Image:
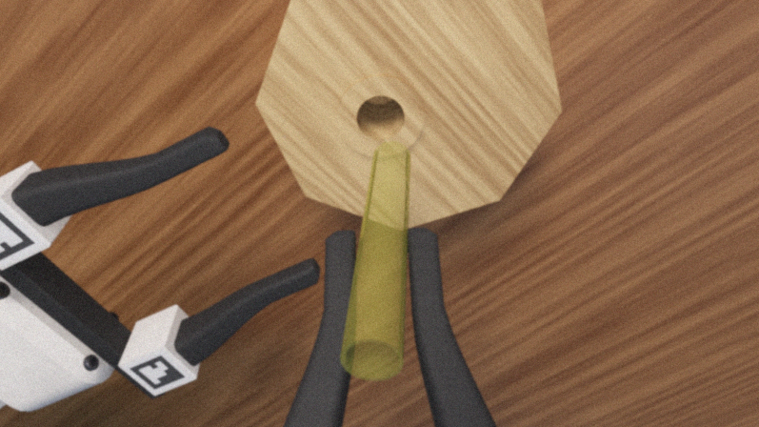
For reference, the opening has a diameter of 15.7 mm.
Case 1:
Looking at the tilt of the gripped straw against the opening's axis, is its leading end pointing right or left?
Right
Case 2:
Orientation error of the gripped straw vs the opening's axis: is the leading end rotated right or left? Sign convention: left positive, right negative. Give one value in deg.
-5
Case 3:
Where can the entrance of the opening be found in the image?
(380, 118)
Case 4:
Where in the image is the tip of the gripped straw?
(392, 158)
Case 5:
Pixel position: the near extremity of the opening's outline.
(379, 95)
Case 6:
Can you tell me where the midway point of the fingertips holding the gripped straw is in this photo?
(381, 233)
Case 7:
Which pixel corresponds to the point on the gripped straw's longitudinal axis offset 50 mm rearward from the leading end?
(380, 276)
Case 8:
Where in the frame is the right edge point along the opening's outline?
(404, 116)
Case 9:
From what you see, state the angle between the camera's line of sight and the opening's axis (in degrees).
25°
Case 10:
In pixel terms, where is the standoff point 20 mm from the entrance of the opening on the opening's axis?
(382, 147)
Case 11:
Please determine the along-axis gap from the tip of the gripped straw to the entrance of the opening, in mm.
25 mm
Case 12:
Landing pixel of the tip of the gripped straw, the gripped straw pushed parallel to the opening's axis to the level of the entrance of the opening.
(388, 120)
